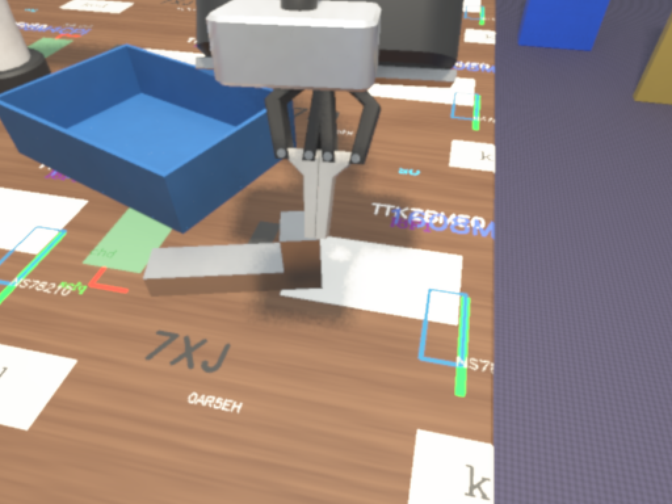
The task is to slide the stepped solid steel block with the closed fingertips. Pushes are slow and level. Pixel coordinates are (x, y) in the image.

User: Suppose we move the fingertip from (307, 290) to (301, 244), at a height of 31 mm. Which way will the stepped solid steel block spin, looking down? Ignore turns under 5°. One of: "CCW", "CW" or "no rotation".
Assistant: CCW
